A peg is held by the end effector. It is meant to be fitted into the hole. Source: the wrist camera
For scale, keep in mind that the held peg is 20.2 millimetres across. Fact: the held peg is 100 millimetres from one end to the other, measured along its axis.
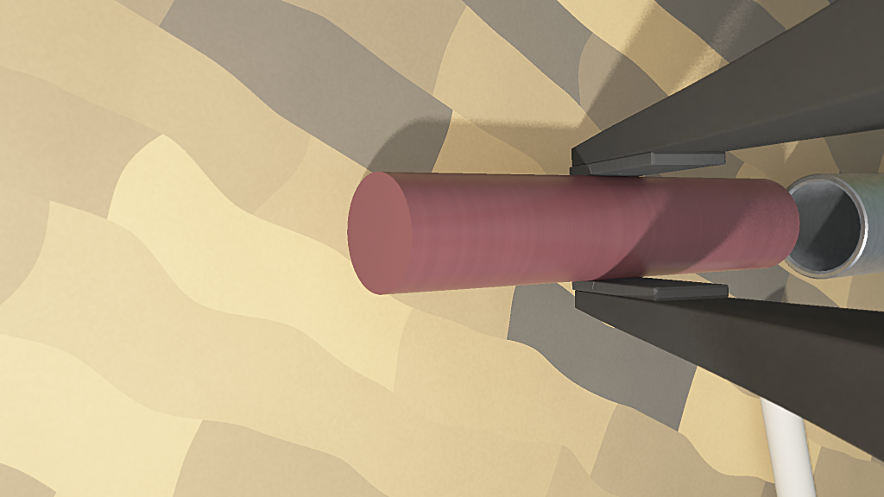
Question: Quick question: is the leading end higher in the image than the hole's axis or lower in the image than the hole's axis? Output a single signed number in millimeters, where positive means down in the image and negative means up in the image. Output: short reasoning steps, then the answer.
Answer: Leading end at (759, 223), hole at (816, 226)
Gap along the axis ≈ 16.1 mm
Pushed straight in, it lands at (802, 221)
Its miss has a component of 6.3 px up in the image
Scale that way ≈ 4.31 px/mm
Offset = 6.3 / 4.31 = 1.5 mm
Answer: -1.5
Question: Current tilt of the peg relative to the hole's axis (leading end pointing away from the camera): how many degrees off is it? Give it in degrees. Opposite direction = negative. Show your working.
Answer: If it were straight, the peg would be seen about 36° from end-on
It's seen about 36° from end-on
Its tail end leans 36 - 36 = 0°
Answer: 0
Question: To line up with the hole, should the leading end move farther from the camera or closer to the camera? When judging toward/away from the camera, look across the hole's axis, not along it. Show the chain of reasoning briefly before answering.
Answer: Leading end at (759, 223), hole at (816, 226)
Gap along the axis ≈ 16.1 mm
Pushed straight in, it lands at (802, 221)
Its miss has a component of 14.2 px farther from the camera
Scale that way ≈ 3.87 px/mm
Offset = 14.2 / 3.87 = 3.7 mm
Answer: Closer
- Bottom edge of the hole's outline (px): (819, 271)
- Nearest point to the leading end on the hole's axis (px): (774, 229)
